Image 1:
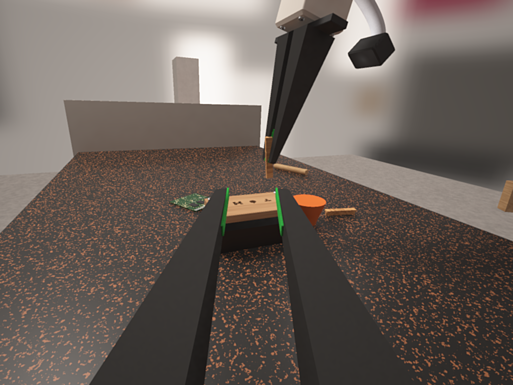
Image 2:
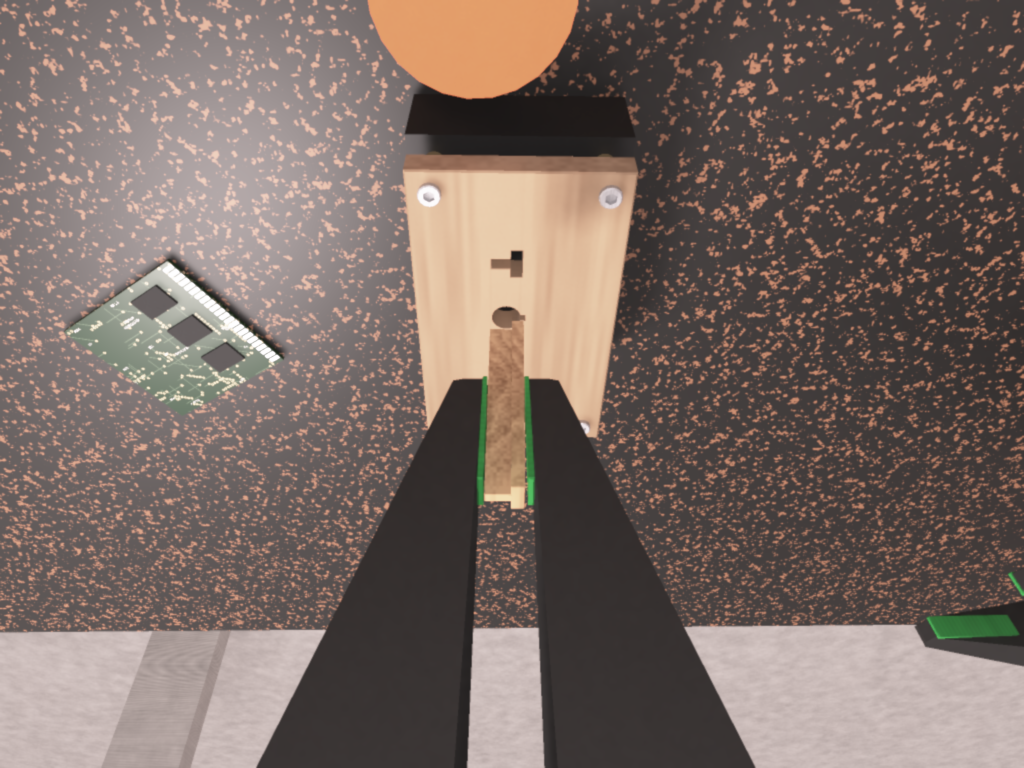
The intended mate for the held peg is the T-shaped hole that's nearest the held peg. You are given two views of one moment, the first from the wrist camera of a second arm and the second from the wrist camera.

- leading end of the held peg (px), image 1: (268, 177)

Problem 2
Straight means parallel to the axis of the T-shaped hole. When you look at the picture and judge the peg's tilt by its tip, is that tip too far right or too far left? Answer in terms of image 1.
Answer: The tip is too far right.

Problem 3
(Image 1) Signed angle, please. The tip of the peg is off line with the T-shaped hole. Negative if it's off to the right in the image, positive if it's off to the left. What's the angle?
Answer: -4.0°
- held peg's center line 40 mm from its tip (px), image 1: (267, 138)
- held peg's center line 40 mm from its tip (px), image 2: (504, 489)
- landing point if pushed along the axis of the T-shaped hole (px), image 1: (267, 199)
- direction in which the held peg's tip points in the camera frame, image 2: [0.01, -0.75, 0.66]

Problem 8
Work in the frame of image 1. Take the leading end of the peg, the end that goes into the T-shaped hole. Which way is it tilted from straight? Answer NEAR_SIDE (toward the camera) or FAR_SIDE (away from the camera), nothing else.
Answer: FAR_SIDE

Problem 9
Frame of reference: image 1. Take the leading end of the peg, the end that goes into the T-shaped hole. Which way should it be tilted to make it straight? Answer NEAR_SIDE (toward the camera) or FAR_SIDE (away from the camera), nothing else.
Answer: NEAR_SIDE
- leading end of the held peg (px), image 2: (506, 332)
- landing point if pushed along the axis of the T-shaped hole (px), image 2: (507, 263)
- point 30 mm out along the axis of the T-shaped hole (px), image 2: (506, 346)
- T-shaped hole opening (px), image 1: (267, 199)
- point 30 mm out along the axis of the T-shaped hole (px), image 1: (268, 173)
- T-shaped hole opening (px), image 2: (507, 264)
